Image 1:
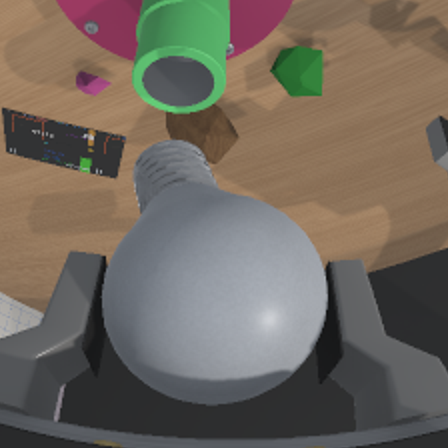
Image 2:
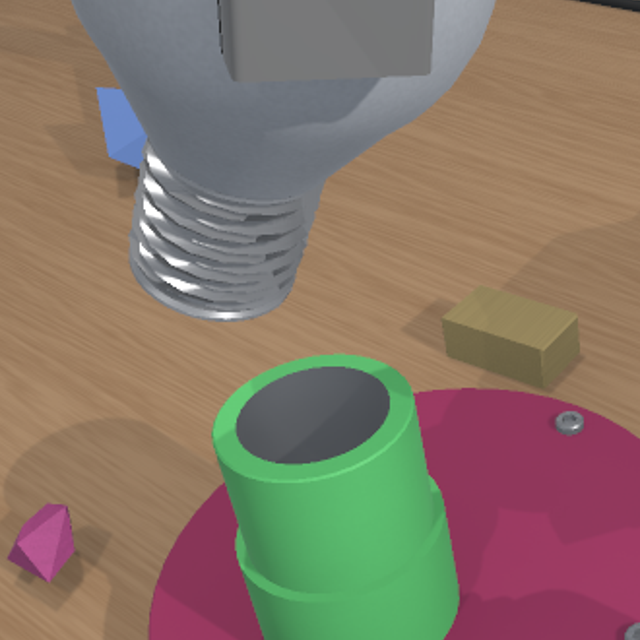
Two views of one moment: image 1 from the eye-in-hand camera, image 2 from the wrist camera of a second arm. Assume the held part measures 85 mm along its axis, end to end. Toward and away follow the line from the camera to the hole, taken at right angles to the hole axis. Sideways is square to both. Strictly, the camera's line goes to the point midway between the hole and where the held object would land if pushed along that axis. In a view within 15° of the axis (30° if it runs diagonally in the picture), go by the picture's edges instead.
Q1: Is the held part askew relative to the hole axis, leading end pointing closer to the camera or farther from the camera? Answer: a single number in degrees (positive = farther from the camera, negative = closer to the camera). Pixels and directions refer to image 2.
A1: +17

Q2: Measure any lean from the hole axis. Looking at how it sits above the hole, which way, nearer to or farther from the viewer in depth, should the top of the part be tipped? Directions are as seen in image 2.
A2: Away from the viewer

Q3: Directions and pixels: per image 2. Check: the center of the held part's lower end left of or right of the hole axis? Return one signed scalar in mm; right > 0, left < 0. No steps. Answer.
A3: -9.6

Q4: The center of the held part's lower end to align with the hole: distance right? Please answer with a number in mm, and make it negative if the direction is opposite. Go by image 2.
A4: +9.6

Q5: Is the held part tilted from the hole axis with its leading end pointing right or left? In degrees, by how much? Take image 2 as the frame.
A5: 20° left

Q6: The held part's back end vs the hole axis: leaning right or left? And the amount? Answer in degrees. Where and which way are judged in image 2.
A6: 20° right
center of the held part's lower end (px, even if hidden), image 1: (169, 169)
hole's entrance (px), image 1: (178, 82)
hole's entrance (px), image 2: (313, 412)
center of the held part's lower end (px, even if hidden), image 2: (212, 267)
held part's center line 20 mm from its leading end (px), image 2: (234, 170)
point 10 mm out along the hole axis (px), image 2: (302, 367)
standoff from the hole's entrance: 32.6 mm
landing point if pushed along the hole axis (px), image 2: (258, 425)
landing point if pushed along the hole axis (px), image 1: (176, 100)
